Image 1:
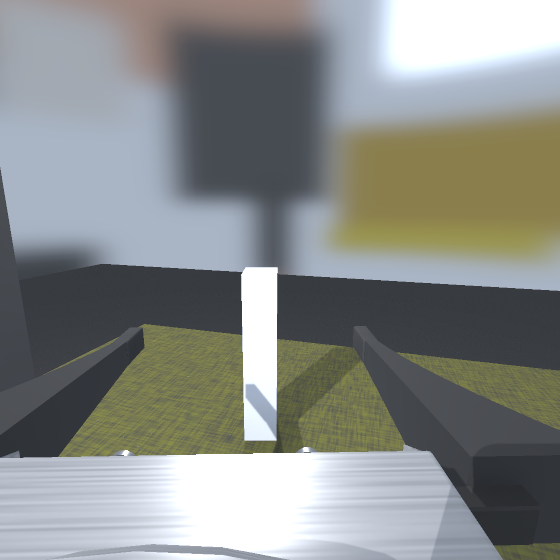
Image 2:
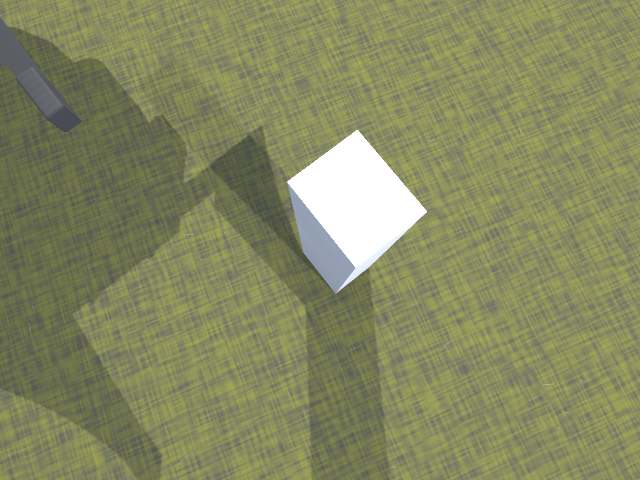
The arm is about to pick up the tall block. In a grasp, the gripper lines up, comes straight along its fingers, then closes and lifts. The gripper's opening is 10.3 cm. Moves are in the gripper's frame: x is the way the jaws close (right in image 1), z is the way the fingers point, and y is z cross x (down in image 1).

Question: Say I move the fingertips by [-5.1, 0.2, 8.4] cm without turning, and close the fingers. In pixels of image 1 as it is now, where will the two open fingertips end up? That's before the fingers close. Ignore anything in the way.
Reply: [117, 297] and [257, 296]

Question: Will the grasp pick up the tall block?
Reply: No
